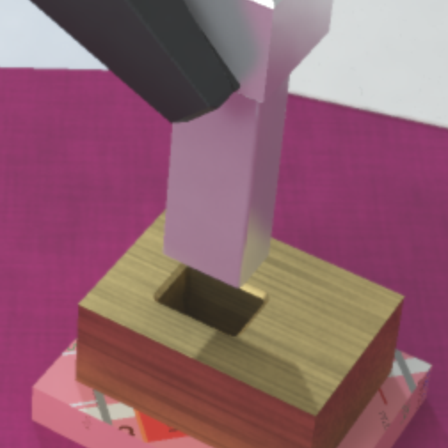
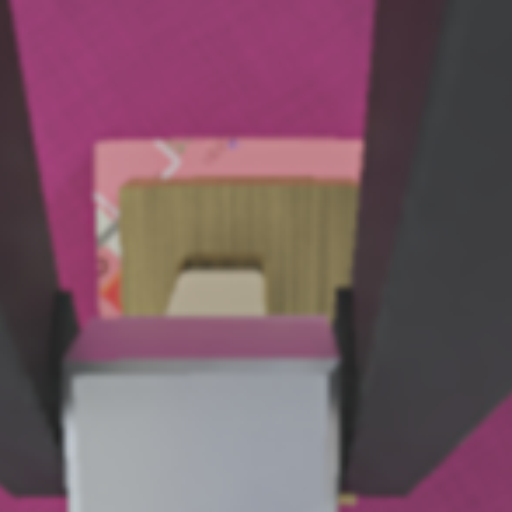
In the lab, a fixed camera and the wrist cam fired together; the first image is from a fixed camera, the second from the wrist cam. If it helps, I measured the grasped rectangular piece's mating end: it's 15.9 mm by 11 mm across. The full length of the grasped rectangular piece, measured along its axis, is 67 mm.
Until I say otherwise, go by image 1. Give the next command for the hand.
It's lined up and straight, so push it straight in.
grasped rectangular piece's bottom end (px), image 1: (216, 252)
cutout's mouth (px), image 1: (211, 297)
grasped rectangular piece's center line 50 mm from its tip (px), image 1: (238, 27)
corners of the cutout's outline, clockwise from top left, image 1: (188, 261), (266, 296), (235, 334), (156, 297)
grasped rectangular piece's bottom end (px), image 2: (221, 330)
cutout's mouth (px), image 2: (223, 315)
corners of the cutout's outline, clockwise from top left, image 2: (183, 259), (262, 259), (262, 369), (184, 370)
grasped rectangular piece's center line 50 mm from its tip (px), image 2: (208, 436)
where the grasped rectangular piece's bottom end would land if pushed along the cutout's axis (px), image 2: (223, 315)
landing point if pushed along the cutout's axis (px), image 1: (211, 297)
